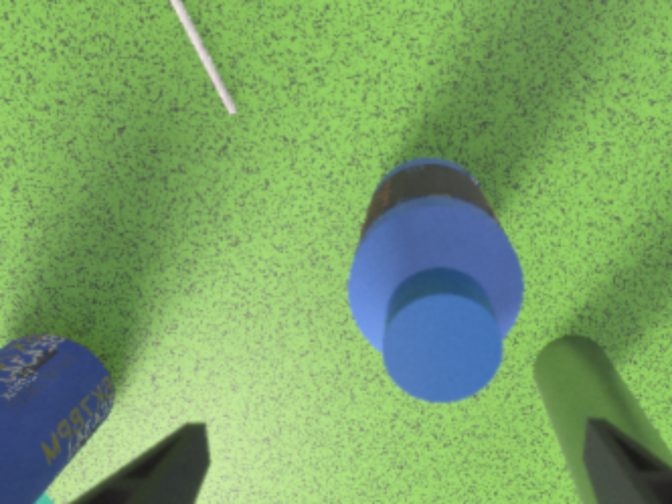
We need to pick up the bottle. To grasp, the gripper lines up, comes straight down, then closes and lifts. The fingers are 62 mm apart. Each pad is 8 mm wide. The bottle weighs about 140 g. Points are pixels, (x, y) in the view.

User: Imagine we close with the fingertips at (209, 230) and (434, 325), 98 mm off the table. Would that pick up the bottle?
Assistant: No
